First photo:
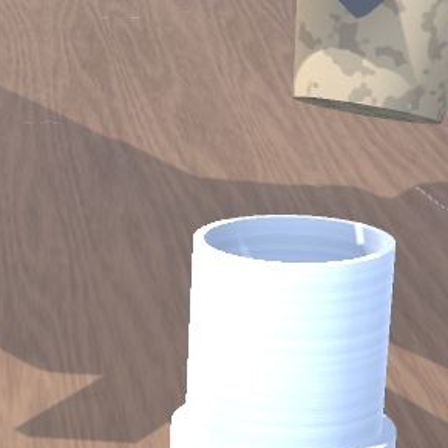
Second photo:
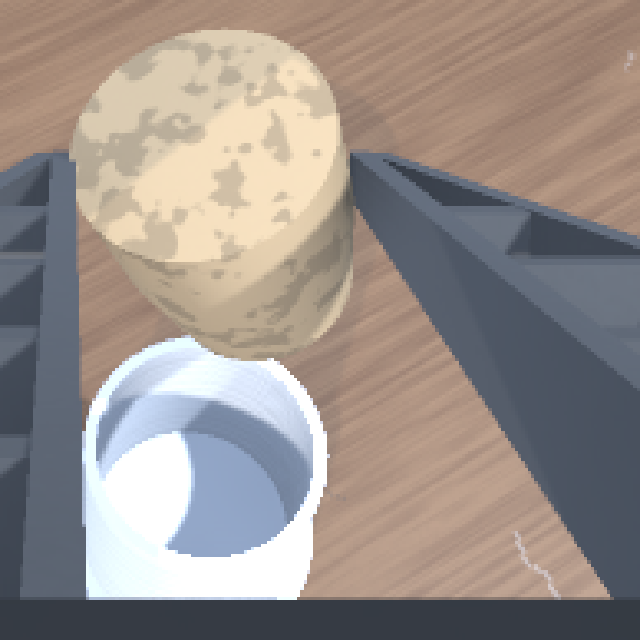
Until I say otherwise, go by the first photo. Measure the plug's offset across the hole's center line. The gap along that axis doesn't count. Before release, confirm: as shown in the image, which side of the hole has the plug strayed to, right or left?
Right

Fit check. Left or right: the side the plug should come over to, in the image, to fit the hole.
Left

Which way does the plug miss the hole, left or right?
right

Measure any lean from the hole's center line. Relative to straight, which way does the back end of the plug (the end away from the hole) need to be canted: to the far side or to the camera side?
Camera side

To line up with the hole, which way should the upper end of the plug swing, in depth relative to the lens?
Toward the lens

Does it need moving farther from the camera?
Yes.

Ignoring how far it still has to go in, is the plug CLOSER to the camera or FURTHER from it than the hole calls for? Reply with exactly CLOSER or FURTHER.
CLOSER

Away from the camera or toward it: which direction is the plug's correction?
Away from the camera.

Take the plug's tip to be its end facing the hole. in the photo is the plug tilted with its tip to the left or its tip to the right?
left

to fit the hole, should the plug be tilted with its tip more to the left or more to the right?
right
